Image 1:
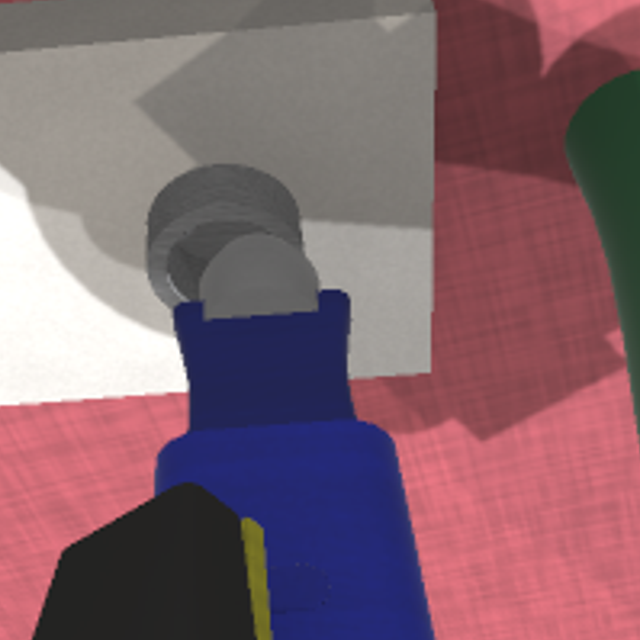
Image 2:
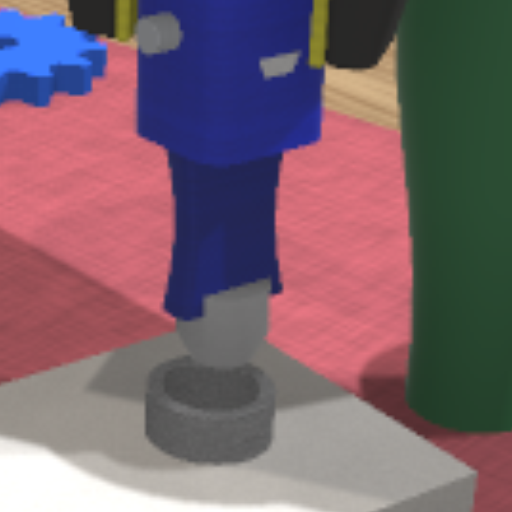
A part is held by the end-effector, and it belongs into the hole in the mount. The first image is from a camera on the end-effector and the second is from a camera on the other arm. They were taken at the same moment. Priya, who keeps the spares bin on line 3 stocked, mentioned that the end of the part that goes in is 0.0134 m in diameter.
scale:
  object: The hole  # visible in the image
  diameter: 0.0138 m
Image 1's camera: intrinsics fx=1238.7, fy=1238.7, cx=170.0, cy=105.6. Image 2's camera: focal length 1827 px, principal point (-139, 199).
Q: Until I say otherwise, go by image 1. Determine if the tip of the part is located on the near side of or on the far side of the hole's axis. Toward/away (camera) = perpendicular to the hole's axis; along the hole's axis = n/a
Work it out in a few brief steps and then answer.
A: Image 1: leading end at (257, 265), hole at (226, 266)
Image 2: leading end at (221, 354), hole at (211, 385)
Let g be the gap along the axis, d the offset away from image 1's camera, and s the offset to the right in image 1
s ≈ 3.6 mm
In image 1 it looks 0.1 mm out along the axis: 0.66 g + 0.75 d - 0.01 s = 0.1
In image 2 it looks 4.7 mm out along the axis: 0.87 g - 0.38 d + 0.32 s = 4.7
Solving: g = 3.0 mm, d = -2.5 mm
Final answer: near side

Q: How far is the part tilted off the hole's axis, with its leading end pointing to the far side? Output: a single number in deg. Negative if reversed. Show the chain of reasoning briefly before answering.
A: Leading end at (257, 265)
30 mm back along its center line: (275, 466)
If it were straight, that would be at (276, 477)
The difference has a component of 10.8 px to the near side
At about 7.12 px/mm, that's 10.8 / 7.12 = 1.5 mm
Its rear end leans asin(1.5 / 30) = 3° that way, so its leading end points to the far side
Final answer: 3
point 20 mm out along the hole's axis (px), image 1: (233, 394)
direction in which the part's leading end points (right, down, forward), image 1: [0.00, -0.51, 0.86]
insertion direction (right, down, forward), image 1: [0.00, -0.56, 0.83]
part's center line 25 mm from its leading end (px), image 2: (225, 197)
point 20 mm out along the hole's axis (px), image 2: (219, 263)
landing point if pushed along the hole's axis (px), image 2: (219, 372)
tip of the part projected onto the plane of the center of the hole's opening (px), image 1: (255, 248)
